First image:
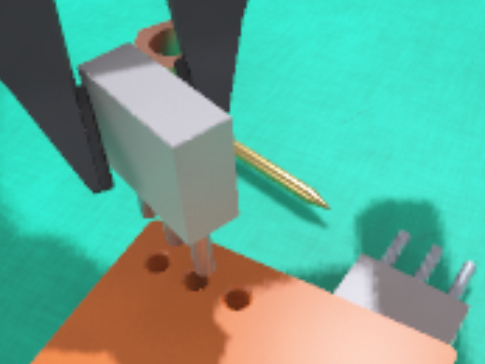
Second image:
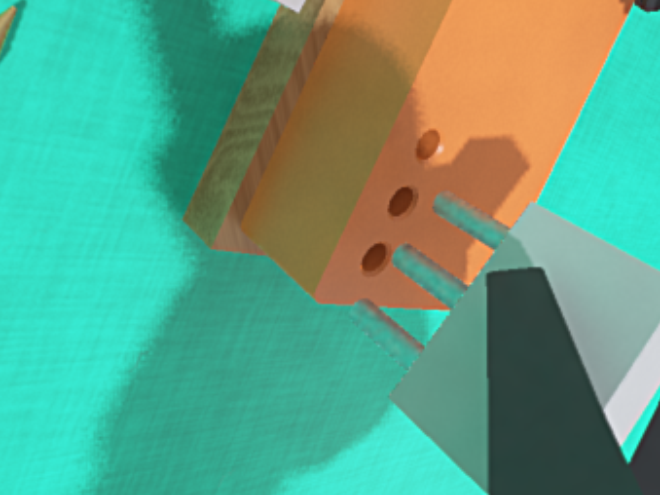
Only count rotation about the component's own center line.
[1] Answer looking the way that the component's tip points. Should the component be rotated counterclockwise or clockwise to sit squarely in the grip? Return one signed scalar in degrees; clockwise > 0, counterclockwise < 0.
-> 22
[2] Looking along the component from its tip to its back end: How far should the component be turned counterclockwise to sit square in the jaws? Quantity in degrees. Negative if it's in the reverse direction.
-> 22
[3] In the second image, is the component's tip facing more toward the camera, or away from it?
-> Away
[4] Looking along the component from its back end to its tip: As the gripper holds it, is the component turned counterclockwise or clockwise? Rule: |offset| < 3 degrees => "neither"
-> Counterclockwise
